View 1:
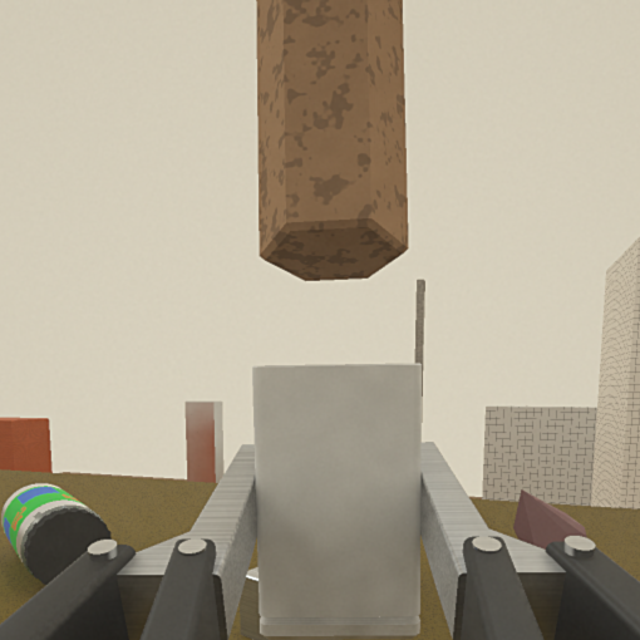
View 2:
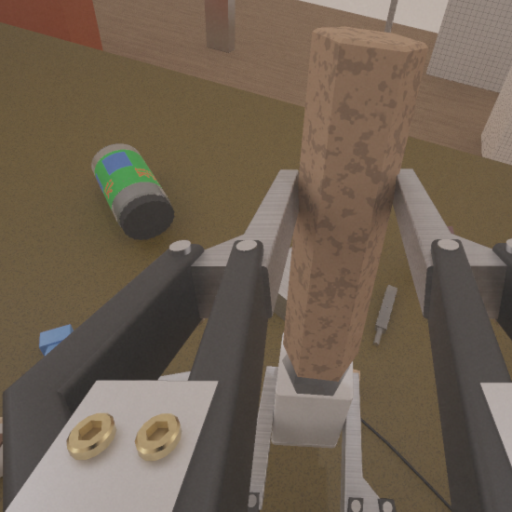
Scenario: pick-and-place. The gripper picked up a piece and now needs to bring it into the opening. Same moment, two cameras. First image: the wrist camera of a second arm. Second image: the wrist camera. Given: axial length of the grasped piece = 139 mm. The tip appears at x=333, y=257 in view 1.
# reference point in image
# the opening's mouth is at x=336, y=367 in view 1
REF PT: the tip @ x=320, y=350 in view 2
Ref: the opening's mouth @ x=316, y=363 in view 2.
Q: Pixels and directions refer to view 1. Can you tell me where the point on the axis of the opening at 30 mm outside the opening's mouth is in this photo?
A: x=335, y=244

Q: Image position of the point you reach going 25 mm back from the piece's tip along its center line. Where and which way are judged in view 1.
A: x=331, y=153

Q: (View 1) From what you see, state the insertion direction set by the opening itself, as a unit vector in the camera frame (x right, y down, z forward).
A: [0.01, 0.99, 0.11]

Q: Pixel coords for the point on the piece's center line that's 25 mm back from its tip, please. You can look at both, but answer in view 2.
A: x=326, y=311

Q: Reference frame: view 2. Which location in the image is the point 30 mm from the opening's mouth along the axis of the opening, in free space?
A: x=323, y=331

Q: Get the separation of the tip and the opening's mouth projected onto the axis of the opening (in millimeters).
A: 25.2

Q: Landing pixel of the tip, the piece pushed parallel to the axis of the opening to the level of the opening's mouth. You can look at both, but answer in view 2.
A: x=314, y=376

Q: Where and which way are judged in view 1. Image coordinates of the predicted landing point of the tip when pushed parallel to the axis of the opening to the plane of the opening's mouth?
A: x=334, y=366

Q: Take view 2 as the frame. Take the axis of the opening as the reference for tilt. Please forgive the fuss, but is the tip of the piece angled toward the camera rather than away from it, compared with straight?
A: Yes

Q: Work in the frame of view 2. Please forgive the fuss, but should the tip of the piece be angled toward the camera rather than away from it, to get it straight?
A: No

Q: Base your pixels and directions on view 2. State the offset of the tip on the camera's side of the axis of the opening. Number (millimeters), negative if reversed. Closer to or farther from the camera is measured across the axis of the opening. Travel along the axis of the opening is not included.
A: 6.9

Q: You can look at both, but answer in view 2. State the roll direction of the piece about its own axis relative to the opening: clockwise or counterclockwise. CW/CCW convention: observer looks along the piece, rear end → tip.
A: Clockwise

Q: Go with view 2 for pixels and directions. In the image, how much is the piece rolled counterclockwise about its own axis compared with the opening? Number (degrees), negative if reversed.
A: -3

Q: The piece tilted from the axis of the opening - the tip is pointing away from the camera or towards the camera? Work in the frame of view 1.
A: Towards

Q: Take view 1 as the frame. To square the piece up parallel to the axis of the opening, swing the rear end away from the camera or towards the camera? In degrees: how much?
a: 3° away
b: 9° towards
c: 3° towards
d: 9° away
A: b
